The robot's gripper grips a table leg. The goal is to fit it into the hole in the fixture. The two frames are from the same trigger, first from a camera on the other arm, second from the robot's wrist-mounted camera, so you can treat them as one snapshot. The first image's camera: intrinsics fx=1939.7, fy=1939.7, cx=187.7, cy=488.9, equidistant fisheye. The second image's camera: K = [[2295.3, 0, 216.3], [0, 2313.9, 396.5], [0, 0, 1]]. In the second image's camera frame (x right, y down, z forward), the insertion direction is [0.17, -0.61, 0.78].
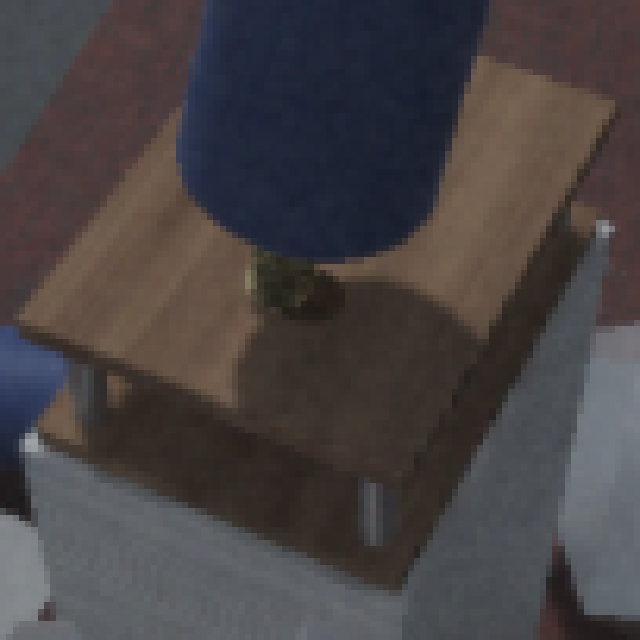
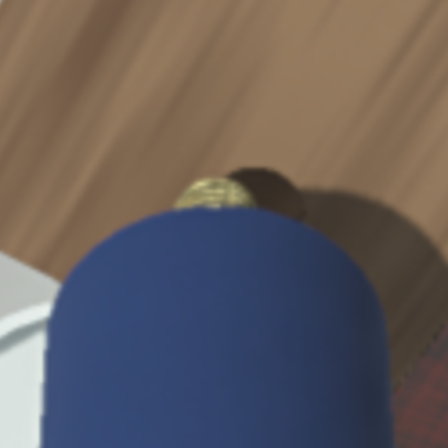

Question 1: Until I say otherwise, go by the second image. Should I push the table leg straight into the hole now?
Not yet. Swing the table leg's back end 9 degrees left and 2 degrees farther from the camera, pivoting on its tip. Move the table leg 4 mm right and 1 mm closer to the camera. Then slide it straight in.
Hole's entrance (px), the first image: [309, 295]
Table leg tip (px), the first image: [278, 287]
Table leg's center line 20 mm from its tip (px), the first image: [305, 172]
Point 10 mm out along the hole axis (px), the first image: [309, 239]
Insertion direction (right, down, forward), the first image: [0.05, 0.57, 0.82]
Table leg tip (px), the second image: [216, 212]
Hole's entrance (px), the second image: [258, 207]
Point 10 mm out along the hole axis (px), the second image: [241, 267]
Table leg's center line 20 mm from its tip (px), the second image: [216, 339]
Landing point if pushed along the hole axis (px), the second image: [219, 203]
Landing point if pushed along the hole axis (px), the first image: [278, 295]
